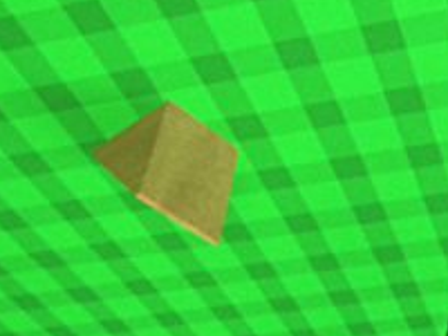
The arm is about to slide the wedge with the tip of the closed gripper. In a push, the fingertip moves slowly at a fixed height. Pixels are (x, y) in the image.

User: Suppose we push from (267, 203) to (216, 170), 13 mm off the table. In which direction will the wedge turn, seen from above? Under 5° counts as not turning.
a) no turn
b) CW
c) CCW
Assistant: c
